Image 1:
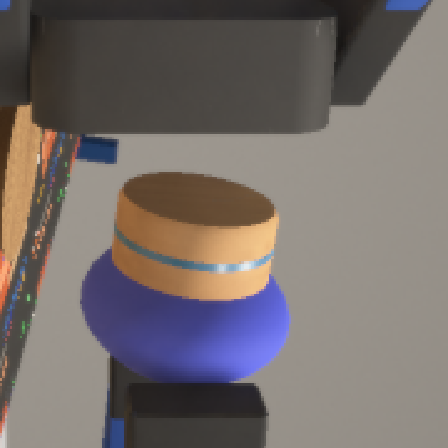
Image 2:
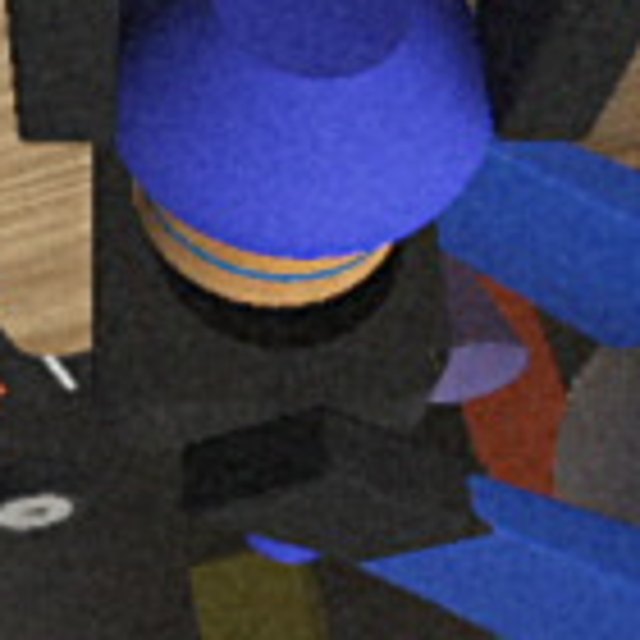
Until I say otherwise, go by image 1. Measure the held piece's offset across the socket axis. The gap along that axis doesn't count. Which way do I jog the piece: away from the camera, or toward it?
toward
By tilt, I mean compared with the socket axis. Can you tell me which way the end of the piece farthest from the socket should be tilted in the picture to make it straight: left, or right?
Right
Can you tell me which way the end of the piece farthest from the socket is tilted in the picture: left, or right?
Left
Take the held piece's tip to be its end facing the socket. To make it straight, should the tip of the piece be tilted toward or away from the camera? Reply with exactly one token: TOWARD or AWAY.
TOWARD
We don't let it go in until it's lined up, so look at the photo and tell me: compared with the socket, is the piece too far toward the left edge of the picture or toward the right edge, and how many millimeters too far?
Toward the right edge, 3.7 mm
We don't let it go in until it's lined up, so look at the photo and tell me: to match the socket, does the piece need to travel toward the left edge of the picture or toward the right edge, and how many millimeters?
Toward the left edge, 3.7 mm
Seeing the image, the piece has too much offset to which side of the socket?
The right
